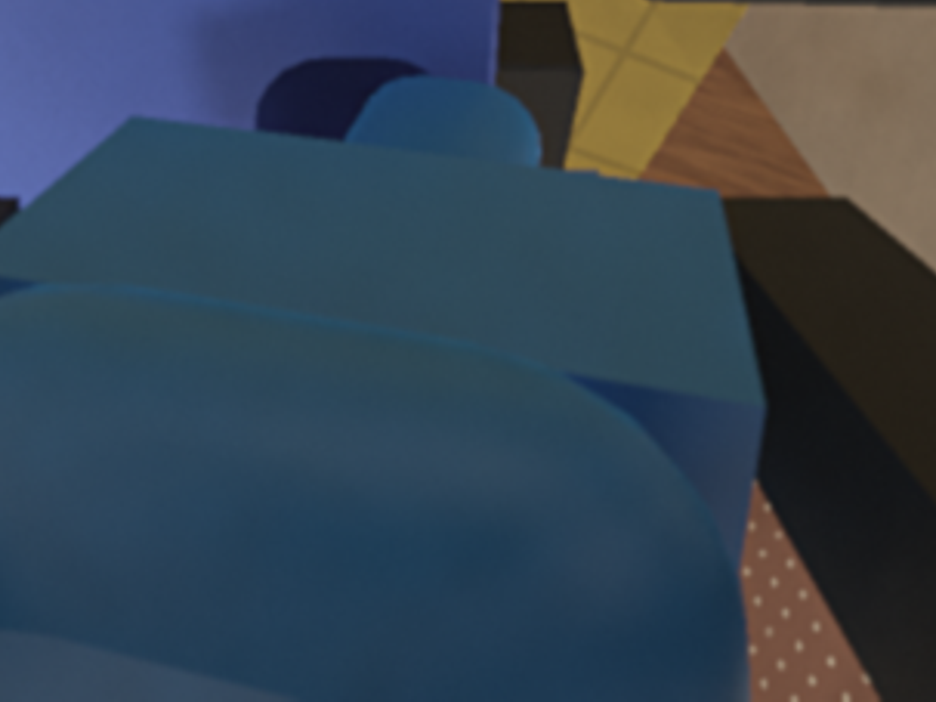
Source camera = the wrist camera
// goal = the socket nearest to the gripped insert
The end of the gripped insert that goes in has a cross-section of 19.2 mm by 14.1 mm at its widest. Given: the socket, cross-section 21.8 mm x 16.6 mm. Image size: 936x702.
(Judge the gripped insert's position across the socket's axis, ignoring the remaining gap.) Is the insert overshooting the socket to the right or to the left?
right

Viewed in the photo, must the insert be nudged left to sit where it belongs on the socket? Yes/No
Yes

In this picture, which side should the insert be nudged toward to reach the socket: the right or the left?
It should be nudged toward the left.

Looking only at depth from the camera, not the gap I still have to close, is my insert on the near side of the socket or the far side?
It's on the far side.

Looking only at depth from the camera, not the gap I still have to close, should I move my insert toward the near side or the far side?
Toward the near side.

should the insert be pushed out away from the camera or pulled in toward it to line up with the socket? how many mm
pulled in toward the camera, 1 mm

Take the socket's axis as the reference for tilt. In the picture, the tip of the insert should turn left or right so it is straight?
left

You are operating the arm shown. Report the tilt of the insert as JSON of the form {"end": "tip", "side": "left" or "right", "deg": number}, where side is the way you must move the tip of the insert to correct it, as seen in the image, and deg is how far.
{"end": "tip", "side": "left", "deg": 14}

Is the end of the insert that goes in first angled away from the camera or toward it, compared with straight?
away

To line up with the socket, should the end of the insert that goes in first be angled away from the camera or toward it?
toward

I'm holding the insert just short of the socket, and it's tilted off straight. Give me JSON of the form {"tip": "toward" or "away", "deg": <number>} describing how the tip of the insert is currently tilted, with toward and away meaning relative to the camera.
{"tip": "away", "deg": 6}
